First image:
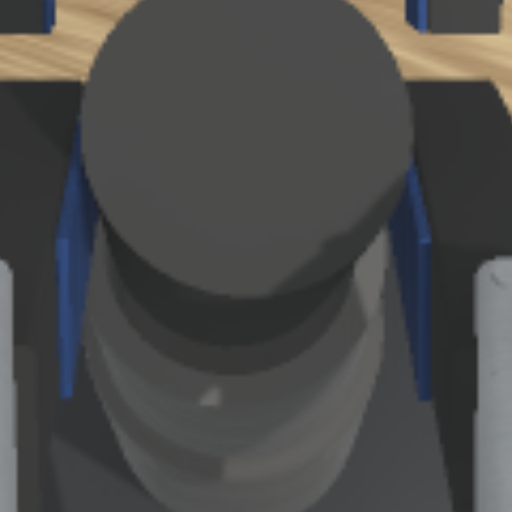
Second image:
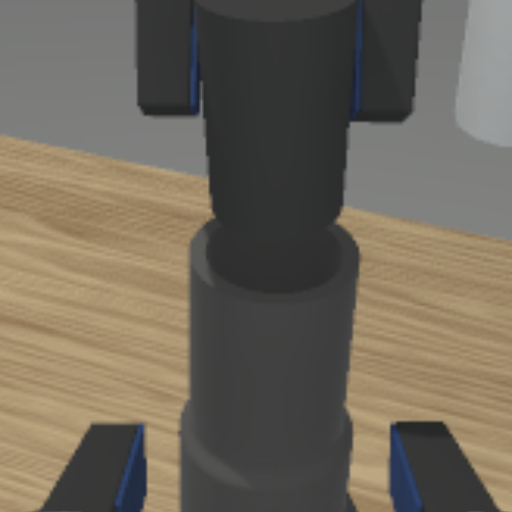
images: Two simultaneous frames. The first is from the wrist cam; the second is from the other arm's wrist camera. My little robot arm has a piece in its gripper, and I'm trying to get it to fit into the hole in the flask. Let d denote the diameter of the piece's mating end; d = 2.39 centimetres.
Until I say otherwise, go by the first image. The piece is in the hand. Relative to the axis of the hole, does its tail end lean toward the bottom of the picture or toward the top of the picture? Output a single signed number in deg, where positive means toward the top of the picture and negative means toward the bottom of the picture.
-2

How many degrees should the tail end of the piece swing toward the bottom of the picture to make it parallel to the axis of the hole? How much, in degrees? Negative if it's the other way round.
-2

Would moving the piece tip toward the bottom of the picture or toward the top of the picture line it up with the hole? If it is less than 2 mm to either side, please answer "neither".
neither

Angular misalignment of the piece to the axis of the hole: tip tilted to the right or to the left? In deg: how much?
2° left

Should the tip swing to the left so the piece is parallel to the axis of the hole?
No

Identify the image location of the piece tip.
(228, 219)

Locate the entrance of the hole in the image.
(229, 243)

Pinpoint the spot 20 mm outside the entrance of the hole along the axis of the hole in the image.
(227, 195)

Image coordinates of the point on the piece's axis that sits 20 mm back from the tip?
(237, 173)

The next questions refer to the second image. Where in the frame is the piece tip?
(276, 203)

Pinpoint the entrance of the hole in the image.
(274, 251)

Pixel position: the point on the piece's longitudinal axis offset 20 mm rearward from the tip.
(276, 96)

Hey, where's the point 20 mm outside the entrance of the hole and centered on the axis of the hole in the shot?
(279, 152)

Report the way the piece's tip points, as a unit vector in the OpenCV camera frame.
[0.04, 0.86, 0.51]

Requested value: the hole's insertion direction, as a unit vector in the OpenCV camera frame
[-0.01, 0.84, 0.54]

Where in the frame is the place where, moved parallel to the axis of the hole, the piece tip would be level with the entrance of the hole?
(274, 251)

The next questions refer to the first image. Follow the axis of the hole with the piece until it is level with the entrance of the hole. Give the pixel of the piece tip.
(229, 242)
